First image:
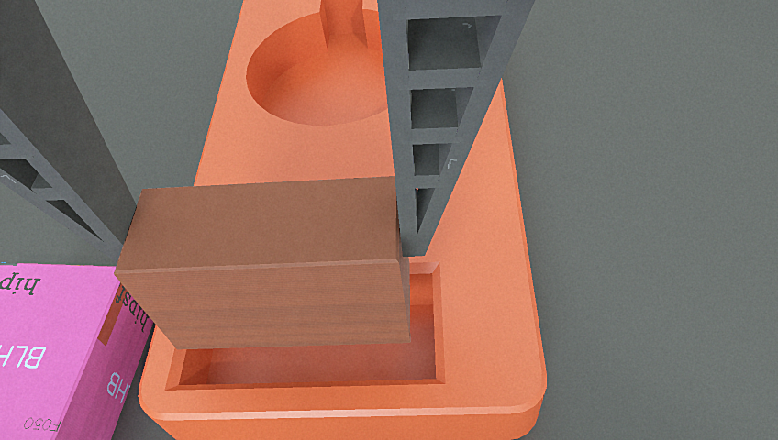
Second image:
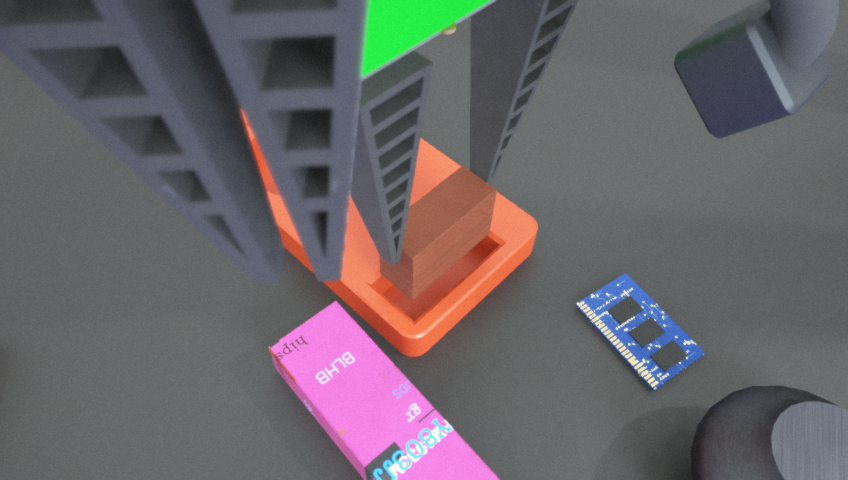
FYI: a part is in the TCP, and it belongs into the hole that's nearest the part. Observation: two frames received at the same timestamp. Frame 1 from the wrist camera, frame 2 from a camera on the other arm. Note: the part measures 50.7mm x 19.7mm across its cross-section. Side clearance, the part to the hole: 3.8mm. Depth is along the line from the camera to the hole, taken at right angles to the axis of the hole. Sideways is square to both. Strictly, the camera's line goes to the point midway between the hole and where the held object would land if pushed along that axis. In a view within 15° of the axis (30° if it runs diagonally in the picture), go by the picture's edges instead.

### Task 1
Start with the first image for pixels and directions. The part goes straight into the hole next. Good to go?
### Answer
Yes. It's lined up and straight, so slide it straight in.
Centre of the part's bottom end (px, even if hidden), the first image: [297, 306]
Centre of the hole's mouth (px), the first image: [308, 323]
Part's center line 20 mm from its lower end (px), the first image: [275, 257]
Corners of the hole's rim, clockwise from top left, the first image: [199, 277], [431, 268], [435, 375], [175, 381]
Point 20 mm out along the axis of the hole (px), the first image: [290, 277]
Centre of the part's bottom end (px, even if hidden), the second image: [436, 253]
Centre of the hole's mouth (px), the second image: [437, 261]
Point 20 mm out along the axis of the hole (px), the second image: [439, 235]
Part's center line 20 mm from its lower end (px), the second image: [438, 226]
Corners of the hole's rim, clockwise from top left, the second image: [371, 281], [457, 210], [500, 242], [414, 319]
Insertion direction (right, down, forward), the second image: [-0.03, 0.59, 0.81]
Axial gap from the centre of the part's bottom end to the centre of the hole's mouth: 7.6 mm
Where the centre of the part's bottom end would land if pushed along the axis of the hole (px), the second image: [435, 263]
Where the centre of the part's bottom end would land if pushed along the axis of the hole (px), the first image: [303, 322]
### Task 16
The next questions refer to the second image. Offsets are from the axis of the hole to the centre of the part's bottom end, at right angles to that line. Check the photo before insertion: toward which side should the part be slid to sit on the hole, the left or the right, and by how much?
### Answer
The right, 0.9 mm
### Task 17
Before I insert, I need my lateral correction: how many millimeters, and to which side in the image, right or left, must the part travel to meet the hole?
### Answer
0.9 mm, right
